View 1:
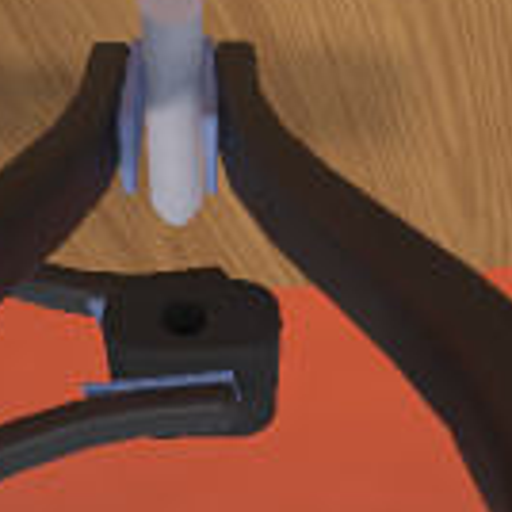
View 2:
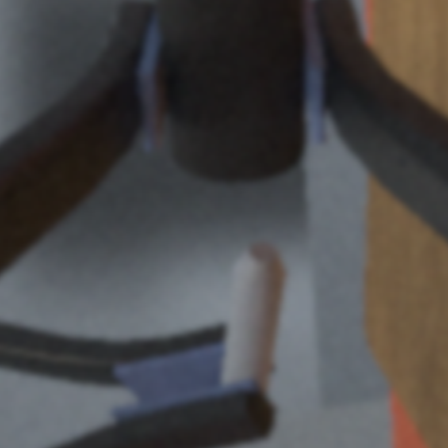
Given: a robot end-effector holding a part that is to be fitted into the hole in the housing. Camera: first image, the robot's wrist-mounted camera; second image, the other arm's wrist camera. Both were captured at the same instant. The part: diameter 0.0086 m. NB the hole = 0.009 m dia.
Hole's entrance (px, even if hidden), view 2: [234, 120]
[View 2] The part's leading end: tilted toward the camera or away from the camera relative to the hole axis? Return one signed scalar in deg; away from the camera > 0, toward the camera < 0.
-1
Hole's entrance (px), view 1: [183, 318]
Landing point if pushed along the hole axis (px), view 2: [254, 120]
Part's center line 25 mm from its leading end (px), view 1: [174, 128]
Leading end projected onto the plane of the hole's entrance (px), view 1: [182, 306]
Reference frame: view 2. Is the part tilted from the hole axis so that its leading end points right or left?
Right
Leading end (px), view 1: [177, 214]
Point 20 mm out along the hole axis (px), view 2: [242, 216]
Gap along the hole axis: 0.028 m
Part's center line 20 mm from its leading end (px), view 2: [253, 326]
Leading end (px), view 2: [262, 252]
